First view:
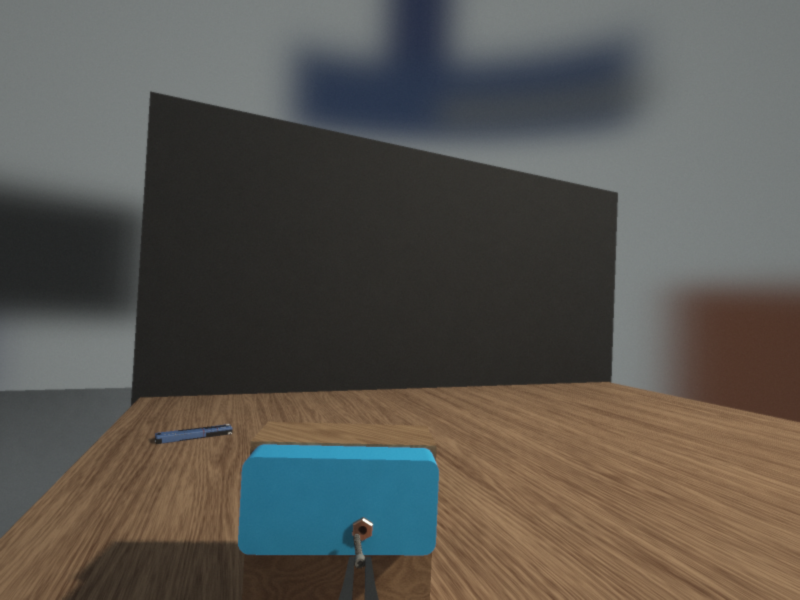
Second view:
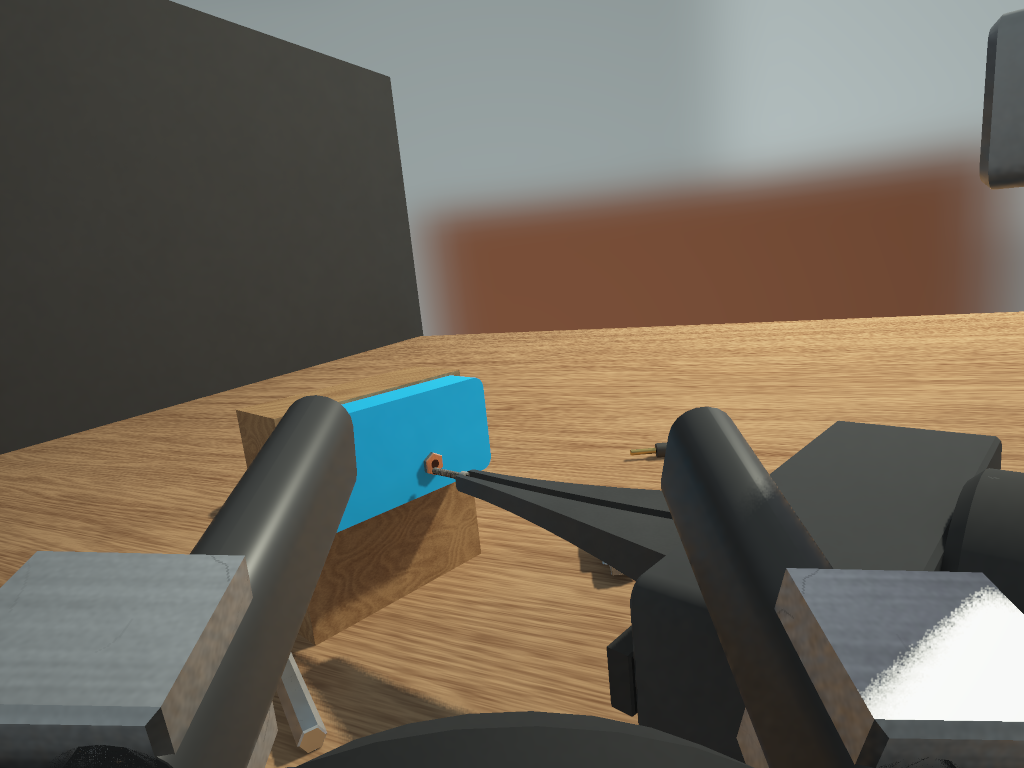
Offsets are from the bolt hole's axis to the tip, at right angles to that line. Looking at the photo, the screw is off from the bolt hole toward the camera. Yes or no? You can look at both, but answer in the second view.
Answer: Yes

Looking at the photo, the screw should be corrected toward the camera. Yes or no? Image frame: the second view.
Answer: No

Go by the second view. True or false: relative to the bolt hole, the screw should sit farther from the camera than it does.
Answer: True

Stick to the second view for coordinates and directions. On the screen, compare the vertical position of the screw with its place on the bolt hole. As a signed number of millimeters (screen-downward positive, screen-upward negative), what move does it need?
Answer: -2.8 mm

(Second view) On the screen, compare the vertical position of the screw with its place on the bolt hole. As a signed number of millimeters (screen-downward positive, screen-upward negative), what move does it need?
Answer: -2.8 mm

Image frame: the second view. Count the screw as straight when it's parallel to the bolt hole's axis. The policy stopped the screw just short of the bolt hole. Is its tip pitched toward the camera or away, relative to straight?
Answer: Its tip is pitched toward the camera.

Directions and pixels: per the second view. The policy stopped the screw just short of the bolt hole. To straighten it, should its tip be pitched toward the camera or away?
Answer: Its tip should be pitched away from the camera.

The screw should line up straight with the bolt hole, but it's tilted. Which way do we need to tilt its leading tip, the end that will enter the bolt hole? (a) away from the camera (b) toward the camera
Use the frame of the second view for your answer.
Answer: a
